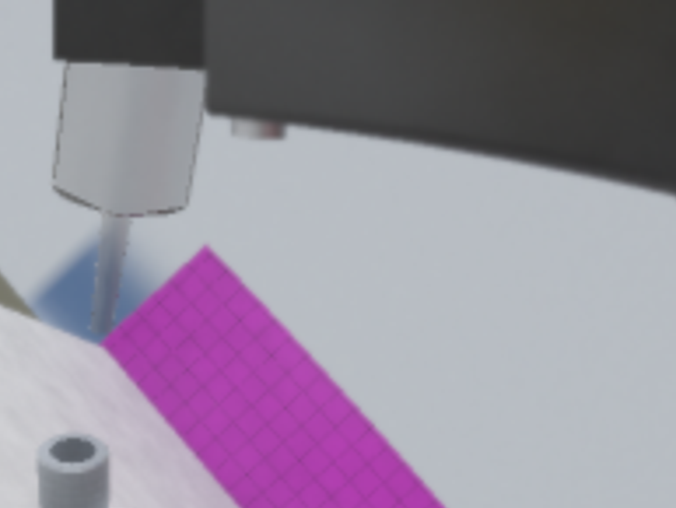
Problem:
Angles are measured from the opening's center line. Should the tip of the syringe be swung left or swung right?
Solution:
It should be swung right.
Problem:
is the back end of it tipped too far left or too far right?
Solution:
right
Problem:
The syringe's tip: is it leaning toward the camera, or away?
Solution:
away
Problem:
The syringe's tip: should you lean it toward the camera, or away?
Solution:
toward
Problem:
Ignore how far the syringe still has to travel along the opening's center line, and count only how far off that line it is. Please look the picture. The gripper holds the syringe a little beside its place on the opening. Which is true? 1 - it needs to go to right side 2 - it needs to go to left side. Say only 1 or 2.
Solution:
2
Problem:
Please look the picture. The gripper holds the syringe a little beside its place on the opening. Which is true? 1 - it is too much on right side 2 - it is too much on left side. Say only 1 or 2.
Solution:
1
